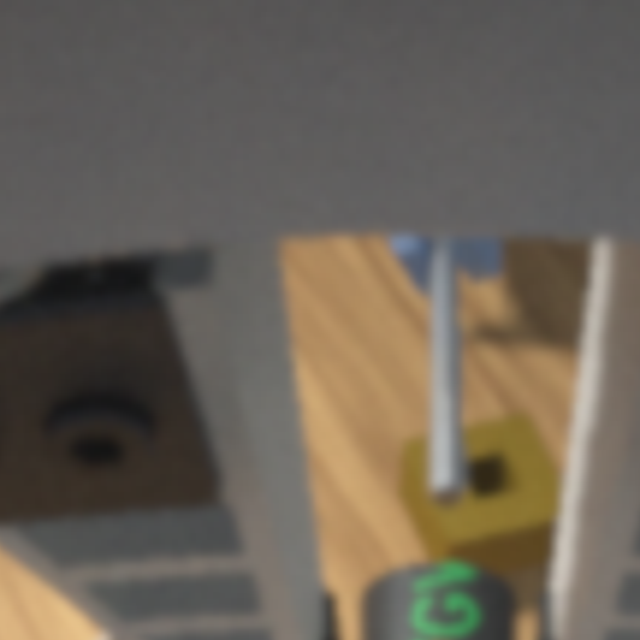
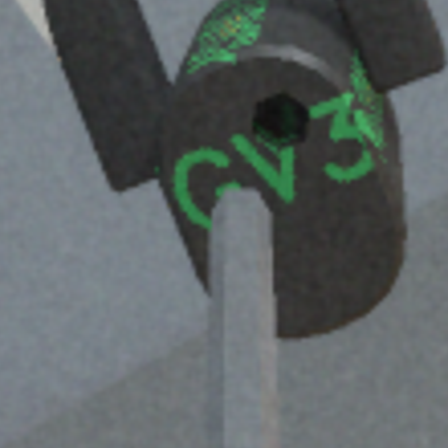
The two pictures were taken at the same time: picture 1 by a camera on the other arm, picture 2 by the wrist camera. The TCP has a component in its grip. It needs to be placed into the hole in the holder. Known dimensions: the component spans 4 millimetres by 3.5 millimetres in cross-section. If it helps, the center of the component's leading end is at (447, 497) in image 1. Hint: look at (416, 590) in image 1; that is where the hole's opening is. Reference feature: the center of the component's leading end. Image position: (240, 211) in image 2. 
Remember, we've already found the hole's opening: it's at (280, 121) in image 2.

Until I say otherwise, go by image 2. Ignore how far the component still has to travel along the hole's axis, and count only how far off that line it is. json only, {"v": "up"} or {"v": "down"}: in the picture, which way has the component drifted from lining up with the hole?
{"v": "down"}
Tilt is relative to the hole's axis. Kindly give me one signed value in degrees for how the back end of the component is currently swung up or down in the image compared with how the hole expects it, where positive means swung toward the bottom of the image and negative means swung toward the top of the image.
+8.0°
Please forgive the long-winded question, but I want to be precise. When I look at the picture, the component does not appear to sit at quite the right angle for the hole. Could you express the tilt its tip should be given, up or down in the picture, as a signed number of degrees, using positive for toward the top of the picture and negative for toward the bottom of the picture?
-8.0°
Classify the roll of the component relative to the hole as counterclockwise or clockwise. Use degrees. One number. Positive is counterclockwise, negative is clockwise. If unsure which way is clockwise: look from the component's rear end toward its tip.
-21.6
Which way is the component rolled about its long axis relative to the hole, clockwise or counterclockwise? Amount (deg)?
21.6° clockwise
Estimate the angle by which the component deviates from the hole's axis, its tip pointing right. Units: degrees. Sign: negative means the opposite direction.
-3.4
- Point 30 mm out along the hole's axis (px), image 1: (418, 383)
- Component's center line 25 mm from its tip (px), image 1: (445, 363)
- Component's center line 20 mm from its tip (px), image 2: (241, 342)
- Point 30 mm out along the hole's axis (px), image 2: (261, 226)
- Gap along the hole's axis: 14.2 mm
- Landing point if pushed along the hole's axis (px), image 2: (251, 163)
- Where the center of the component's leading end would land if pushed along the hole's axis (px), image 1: (447, 602)
